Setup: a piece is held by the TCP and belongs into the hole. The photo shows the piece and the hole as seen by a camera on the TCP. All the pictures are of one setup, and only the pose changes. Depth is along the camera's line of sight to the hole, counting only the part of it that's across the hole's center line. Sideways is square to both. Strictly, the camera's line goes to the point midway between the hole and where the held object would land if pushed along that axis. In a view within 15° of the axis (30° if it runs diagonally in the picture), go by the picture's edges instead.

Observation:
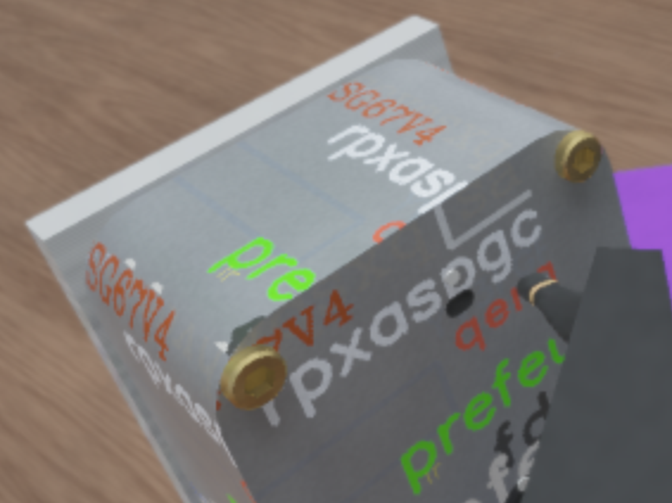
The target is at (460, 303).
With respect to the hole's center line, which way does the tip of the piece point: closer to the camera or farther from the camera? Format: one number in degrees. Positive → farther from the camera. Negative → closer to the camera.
9.5

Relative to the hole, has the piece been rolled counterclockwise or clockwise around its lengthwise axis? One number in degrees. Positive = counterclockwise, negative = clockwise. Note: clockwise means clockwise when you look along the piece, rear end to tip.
-13.5

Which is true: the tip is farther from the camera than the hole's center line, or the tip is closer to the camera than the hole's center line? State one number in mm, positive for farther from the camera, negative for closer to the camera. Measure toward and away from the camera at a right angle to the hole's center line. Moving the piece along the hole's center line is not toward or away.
-4.9
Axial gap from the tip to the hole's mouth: 13.4 mm

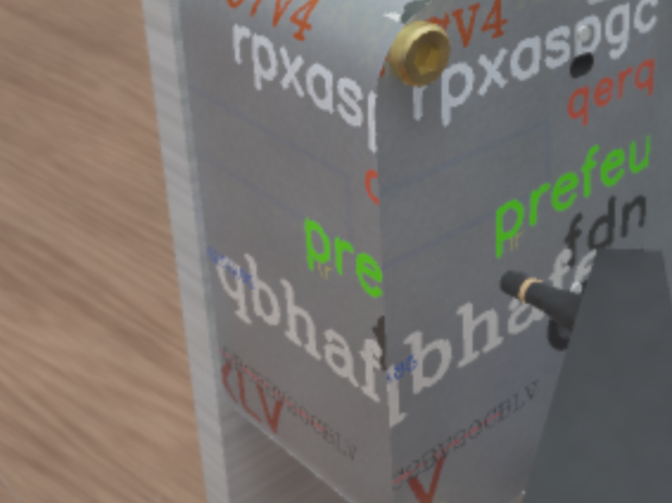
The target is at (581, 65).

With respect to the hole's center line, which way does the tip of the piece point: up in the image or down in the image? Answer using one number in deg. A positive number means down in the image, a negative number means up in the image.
3.9

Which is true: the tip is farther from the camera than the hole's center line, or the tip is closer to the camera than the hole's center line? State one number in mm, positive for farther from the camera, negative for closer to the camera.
-5.4
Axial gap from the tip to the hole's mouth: 9.5 mm

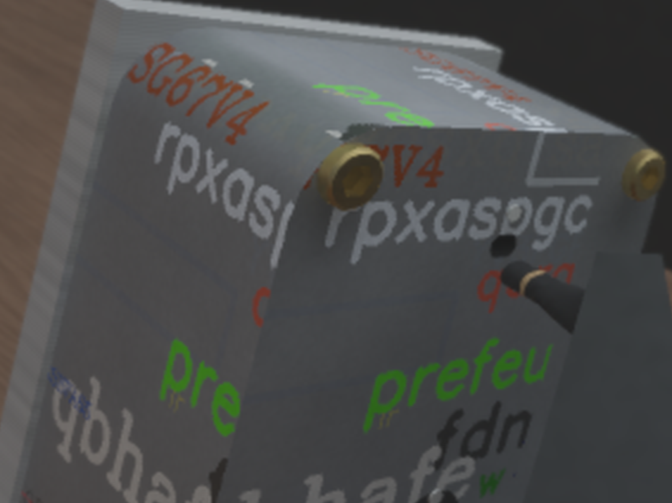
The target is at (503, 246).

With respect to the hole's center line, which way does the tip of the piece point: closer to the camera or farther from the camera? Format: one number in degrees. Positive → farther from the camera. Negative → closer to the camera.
-2.2

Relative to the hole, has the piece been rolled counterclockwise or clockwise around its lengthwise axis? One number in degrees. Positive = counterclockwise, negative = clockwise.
9.3

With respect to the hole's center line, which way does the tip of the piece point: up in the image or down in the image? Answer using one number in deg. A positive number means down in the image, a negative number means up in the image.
1.3

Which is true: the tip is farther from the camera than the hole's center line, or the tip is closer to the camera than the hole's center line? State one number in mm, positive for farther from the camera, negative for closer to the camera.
-5.6
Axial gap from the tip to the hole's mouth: 8.0 mm

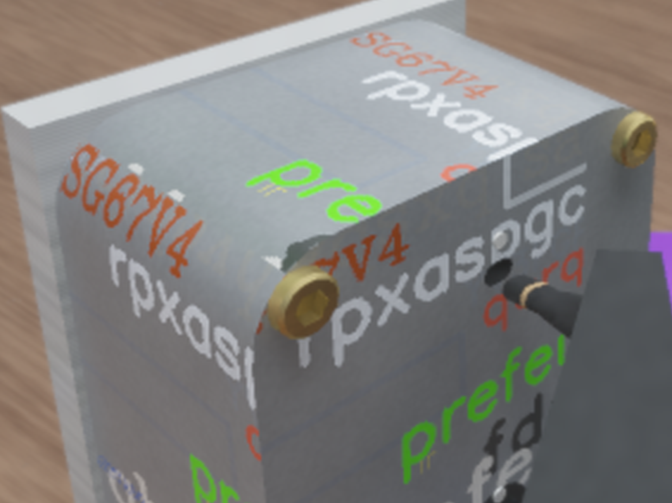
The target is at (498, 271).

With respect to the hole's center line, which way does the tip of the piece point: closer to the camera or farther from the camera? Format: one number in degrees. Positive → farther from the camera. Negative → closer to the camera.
6.7

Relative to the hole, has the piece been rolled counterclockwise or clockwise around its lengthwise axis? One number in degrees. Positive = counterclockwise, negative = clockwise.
-10.4

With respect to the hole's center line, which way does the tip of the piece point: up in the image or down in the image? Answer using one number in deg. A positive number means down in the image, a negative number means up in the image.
4.2

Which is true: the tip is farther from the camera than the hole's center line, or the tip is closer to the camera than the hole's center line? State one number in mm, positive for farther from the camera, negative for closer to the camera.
1.2
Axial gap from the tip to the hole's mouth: 2.3 mm

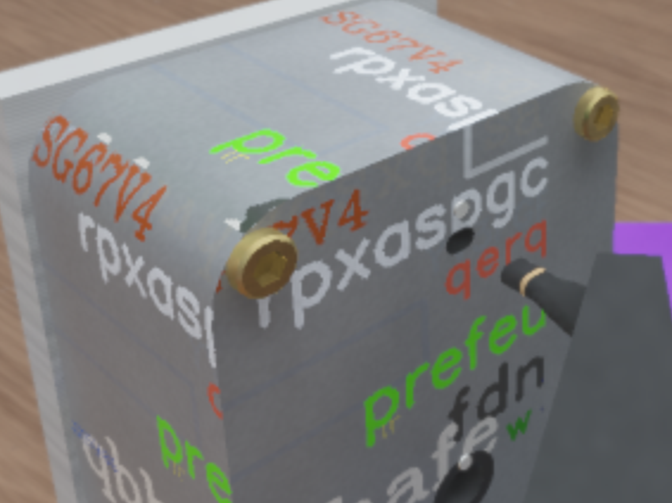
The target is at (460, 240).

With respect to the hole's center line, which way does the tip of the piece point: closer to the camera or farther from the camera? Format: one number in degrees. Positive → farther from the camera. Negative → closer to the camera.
0.0

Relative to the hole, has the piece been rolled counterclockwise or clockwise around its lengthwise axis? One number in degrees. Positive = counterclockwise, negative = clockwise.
0.0

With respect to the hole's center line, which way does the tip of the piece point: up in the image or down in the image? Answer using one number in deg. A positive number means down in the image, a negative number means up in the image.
0.0

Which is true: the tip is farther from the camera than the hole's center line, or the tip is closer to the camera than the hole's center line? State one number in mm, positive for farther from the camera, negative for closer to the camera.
0.0
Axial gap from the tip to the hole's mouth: 9.0 mm

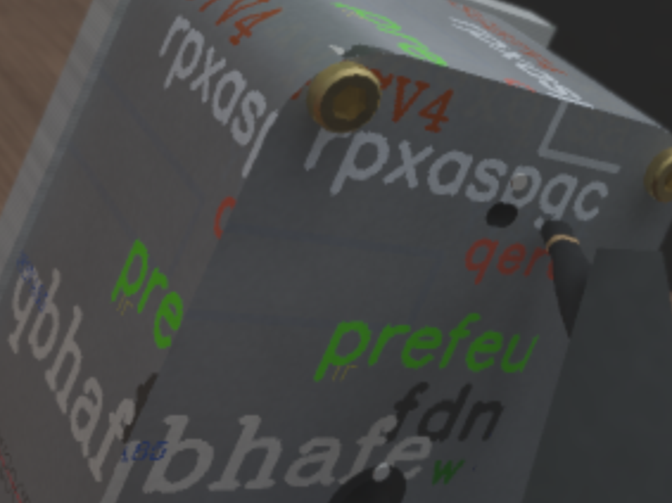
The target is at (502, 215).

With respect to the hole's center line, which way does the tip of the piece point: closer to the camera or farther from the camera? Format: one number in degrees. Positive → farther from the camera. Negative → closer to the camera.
9.0

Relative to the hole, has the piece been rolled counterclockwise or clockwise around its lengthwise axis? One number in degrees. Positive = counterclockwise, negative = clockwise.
1.0

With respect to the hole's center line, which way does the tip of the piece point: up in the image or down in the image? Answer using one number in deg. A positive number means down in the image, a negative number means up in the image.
-16.2

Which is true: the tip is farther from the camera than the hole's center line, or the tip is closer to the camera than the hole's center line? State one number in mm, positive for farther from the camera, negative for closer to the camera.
7.5
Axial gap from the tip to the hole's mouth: 0.7 mm
